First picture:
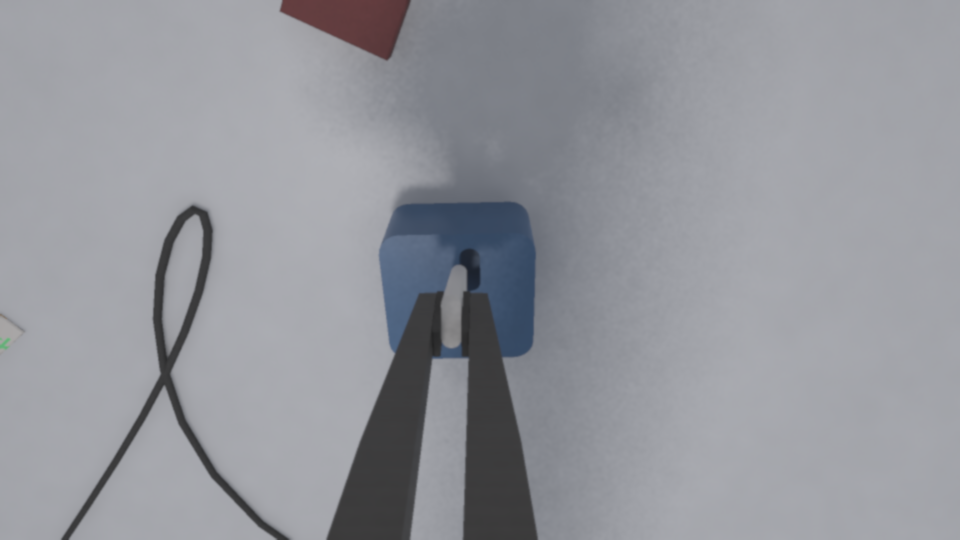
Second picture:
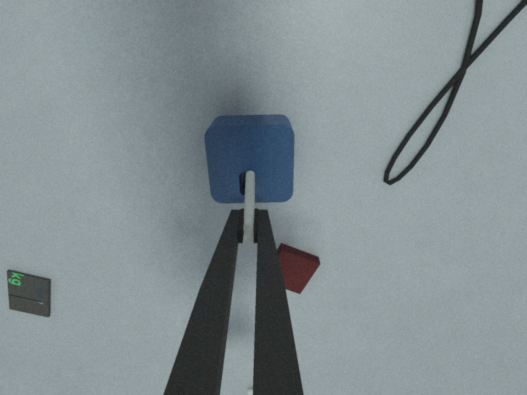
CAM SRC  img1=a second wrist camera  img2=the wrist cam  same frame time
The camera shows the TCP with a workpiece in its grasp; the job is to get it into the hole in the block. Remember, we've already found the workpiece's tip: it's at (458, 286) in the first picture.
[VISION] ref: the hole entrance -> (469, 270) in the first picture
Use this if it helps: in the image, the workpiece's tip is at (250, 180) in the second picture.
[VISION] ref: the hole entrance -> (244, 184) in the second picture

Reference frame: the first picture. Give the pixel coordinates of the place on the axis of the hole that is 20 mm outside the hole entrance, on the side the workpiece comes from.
(468, 299)
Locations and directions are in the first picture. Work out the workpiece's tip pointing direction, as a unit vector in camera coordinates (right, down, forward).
[0.01, -0.20, 0.98]
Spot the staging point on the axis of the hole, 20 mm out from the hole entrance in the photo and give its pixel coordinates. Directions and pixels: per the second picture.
(243, 198)
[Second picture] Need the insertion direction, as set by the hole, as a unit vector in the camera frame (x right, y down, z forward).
[0.00, -0.45, 0.89]
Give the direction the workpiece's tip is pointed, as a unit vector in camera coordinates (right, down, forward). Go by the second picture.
[-0.01, -0.69, 0.73]
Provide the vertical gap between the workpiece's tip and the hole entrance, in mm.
3.5
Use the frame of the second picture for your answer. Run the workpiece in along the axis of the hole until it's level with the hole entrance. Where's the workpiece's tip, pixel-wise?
(250, 177)
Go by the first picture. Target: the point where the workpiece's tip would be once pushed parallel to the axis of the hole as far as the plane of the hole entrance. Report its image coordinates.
(459, 281)
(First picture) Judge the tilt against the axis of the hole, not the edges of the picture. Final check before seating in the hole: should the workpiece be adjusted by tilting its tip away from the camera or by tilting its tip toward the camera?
It should be adjusted by tilting its tip 16° toward the camera.
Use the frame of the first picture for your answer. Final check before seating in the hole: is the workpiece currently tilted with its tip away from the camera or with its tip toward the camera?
It is tilted with its tip 16° away from the camera.
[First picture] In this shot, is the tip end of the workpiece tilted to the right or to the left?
It's tilted to the right.
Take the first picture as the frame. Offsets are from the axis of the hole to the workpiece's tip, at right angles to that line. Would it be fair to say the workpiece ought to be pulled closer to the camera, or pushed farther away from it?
pulled
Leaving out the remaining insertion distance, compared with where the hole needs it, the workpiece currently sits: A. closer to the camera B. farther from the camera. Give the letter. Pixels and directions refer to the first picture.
B
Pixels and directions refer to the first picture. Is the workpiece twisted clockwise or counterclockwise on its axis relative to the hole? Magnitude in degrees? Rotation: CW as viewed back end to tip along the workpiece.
1° clockwise
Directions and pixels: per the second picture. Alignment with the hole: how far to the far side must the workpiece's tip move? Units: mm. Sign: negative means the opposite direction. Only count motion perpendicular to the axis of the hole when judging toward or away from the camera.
4.8
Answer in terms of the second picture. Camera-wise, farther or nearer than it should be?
Nearer
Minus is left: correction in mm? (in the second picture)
-3.2 mm
